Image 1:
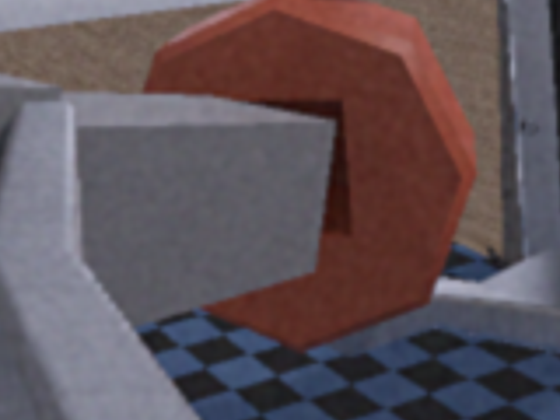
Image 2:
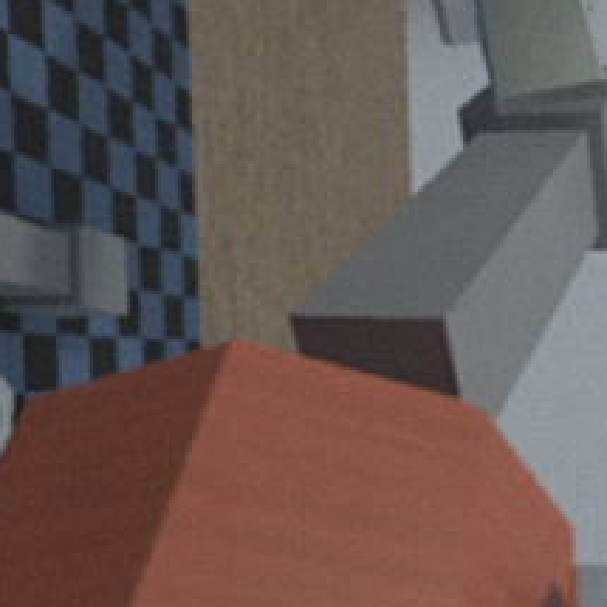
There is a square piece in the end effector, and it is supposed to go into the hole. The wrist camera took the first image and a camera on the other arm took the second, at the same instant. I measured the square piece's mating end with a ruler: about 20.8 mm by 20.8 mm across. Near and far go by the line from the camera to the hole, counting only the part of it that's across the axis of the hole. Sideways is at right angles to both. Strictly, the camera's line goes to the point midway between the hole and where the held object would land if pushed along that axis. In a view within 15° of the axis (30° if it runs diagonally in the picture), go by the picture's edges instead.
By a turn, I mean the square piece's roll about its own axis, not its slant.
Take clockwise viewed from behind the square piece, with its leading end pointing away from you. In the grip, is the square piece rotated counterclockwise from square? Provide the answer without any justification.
no
